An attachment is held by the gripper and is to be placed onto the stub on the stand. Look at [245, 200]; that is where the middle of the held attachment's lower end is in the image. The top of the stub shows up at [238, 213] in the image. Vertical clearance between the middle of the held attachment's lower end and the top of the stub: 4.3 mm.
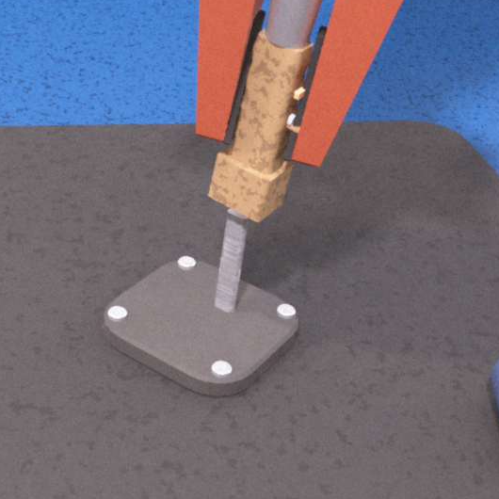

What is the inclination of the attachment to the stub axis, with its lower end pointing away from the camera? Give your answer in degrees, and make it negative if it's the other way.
3
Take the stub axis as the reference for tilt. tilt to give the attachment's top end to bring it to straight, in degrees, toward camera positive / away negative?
-3°
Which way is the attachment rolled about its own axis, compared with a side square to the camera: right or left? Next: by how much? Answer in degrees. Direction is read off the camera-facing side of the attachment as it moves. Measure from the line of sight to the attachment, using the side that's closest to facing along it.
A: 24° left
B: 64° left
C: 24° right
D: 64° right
A
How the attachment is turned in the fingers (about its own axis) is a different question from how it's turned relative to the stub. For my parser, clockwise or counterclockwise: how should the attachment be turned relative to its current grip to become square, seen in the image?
counterclockwise
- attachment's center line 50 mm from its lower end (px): [293, 10]
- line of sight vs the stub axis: 59°
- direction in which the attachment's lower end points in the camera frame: [-0.17, 0.80, 0.58]
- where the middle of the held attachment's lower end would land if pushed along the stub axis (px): [242, 215]
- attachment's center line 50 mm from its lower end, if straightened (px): [275, 2]
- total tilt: 5°
